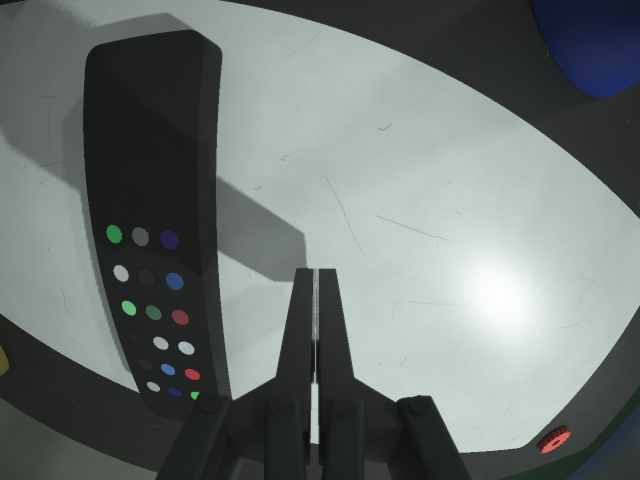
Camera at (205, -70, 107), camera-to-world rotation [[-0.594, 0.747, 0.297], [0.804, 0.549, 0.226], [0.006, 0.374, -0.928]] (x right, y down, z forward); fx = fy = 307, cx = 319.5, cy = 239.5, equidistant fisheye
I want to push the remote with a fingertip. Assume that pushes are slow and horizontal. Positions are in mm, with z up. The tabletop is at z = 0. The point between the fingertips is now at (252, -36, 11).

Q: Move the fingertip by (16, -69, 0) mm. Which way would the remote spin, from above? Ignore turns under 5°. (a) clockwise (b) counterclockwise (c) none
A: b

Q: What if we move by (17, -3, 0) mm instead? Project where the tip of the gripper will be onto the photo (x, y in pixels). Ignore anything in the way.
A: (282, 317)

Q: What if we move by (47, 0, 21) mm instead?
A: (244, 399)

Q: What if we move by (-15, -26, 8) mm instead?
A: (277, 226)
